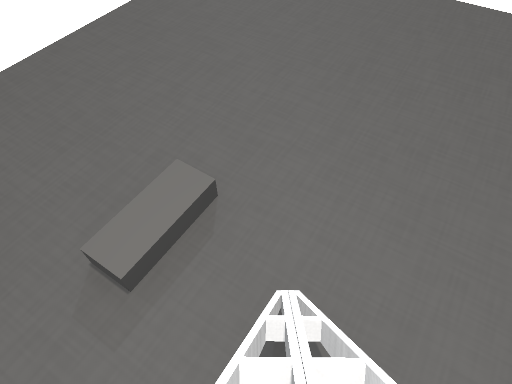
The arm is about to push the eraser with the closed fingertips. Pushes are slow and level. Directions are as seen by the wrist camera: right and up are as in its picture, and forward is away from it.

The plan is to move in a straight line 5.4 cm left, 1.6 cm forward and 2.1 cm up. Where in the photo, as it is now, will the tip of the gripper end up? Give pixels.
[143, 229]

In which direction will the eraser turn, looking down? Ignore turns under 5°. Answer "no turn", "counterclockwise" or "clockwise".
clockwise

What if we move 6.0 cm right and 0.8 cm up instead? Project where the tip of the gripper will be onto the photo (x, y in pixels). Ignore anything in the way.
[465, 273]
